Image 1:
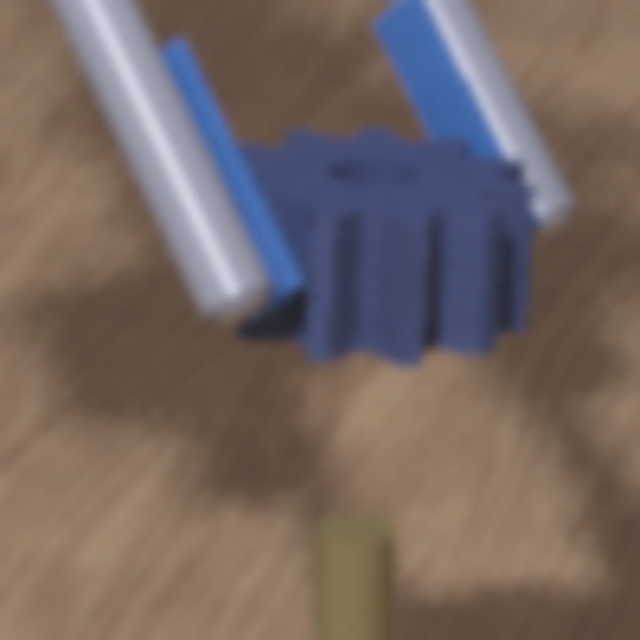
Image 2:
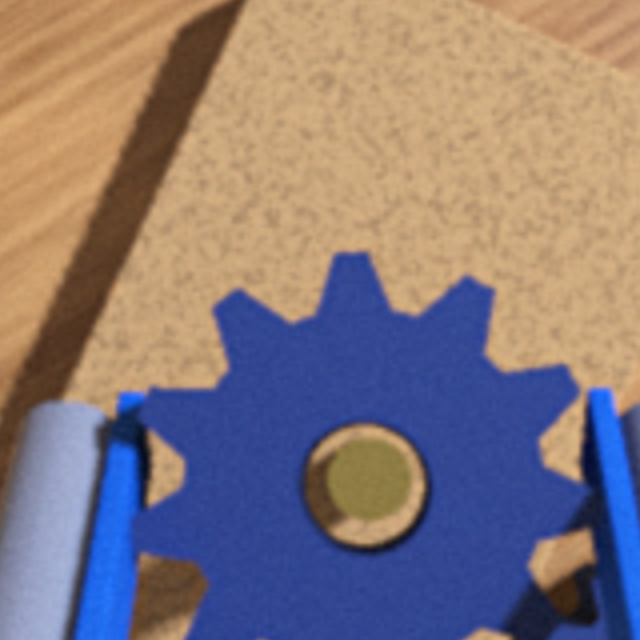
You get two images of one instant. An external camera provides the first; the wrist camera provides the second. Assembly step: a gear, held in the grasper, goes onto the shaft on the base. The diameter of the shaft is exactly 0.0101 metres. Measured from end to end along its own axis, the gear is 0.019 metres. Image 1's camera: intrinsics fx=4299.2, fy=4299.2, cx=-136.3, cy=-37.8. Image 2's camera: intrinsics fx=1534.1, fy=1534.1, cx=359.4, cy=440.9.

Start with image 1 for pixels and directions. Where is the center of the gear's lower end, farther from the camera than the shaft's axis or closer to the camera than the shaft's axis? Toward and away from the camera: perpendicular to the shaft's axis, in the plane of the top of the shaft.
Farther
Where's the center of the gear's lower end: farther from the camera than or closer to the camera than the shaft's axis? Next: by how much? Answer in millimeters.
0.8 mm farther
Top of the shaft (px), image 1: (355, 528)
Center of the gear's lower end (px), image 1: (368, 312)
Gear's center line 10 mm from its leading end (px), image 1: (371, 240)
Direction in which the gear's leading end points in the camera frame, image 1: [-0.01, 0.97, 0.25]
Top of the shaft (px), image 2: (369, 479)
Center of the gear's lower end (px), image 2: (364, 485)
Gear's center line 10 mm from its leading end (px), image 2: (364, 486)
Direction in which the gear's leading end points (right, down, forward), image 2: [0.00, 0.01, 1.00]
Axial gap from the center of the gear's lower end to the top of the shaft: 30.2 mm
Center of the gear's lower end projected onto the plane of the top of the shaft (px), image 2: (359, 478)
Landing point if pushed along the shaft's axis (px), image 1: (363, 526)
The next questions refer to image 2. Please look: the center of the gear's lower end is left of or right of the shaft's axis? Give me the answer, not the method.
Left
